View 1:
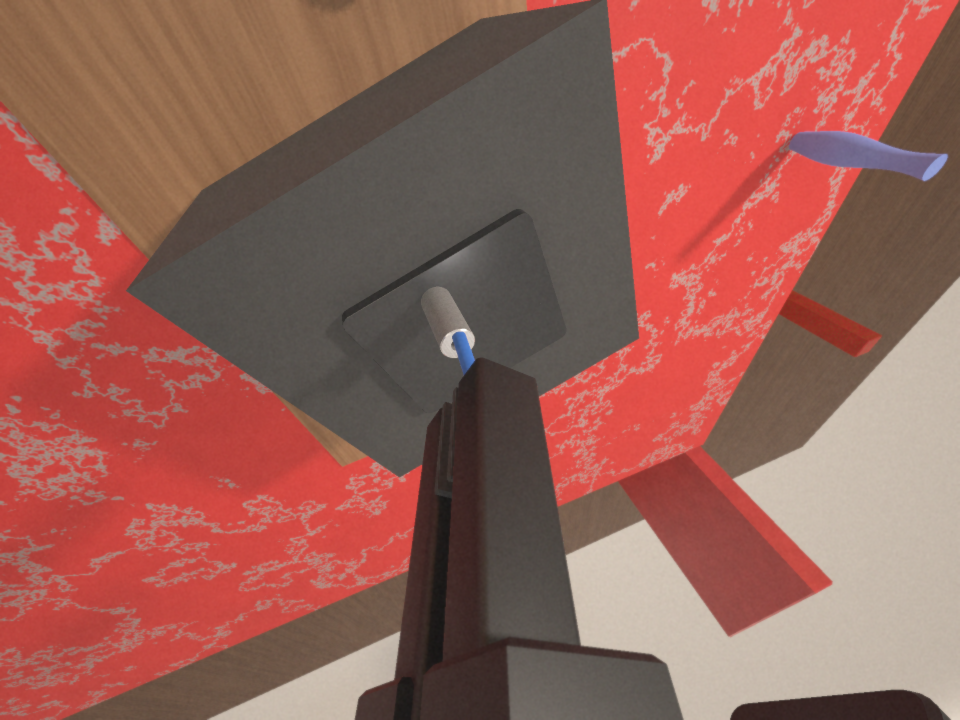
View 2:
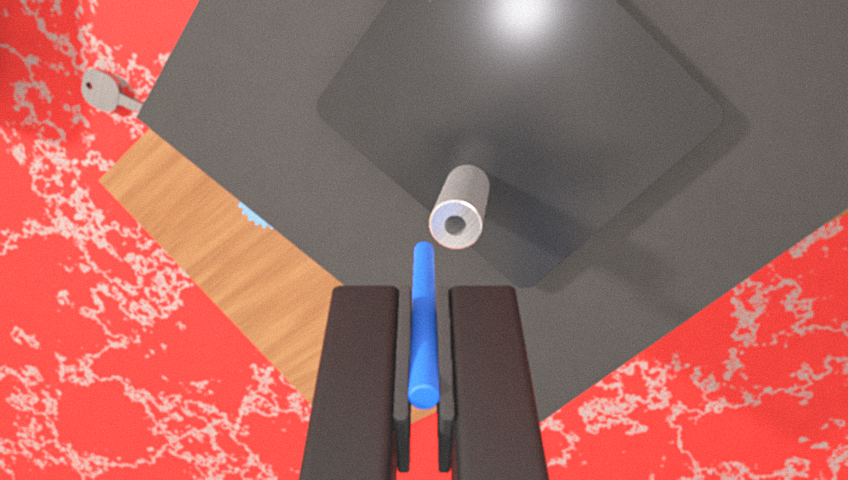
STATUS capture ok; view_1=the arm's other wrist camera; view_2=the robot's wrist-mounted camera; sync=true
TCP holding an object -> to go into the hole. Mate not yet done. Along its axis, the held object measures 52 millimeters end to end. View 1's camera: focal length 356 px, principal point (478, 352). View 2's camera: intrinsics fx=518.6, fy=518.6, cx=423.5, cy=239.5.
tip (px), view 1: (458, 335)
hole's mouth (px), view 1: (458, 344)
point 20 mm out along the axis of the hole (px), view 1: (477, 382)
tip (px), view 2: (424, 250)
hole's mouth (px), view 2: (455, 225)
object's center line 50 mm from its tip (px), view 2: (424, 389)
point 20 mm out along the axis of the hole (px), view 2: (443, 262)
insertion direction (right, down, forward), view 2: [0.17, -0.41, 0.90]
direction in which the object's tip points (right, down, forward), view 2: [0.00, -0.40, 0.92]
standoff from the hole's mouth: 5.2 mm
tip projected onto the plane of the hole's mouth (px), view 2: (427, 241)
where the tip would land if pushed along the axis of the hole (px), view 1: (454, 326)
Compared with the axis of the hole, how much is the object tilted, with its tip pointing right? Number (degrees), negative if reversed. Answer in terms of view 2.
-9
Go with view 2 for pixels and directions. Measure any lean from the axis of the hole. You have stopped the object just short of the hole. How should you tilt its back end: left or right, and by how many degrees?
Left, 9°
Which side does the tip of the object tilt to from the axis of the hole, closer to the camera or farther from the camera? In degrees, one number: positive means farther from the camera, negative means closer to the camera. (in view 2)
4
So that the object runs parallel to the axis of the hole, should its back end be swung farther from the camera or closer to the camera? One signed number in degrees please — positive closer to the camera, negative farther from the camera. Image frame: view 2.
-4
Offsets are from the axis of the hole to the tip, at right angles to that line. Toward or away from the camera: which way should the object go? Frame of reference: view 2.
Toward the camera
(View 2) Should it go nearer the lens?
Yes
